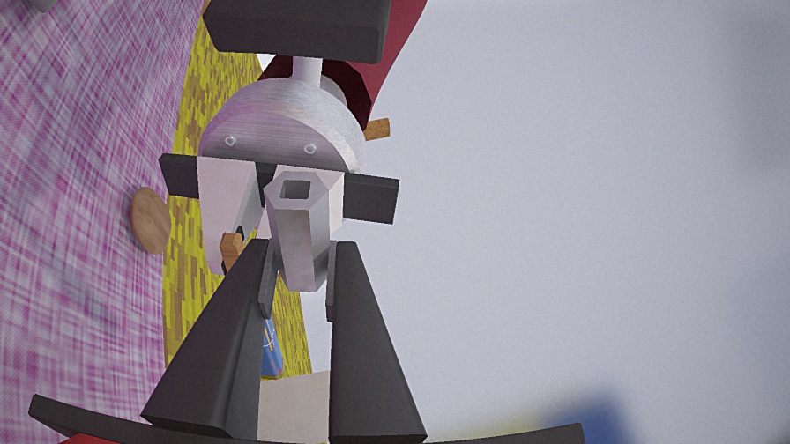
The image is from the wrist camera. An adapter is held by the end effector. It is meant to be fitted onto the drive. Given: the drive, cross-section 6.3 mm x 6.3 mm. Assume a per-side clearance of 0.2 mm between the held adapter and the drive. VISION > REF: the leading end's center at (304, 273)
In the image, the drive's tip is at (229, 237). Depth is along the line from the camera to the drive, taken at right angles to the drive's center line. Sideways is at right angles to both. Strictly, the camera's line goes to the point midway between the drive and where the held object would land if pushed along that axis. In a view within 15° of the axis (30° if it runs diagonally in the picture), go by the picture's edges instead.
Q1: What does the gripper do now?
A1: Shift the adapter 20.9 mm left and 20.6 mm away from the camera. Then push it straight on.
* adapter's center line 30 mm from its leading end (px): (296, 197)
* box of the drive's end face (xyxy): [220, 231, 238, 243]
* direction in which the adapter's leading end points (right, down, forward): [-0.10, 0.70, 0.71]
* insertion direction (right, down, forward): [-0.12, 0.70, 0.70]
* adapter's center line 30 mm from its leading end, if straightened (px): (298, 196)
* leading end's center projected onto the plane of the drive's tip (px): (304, 274)
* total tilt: 1°
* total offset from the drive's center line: 29.3 mm
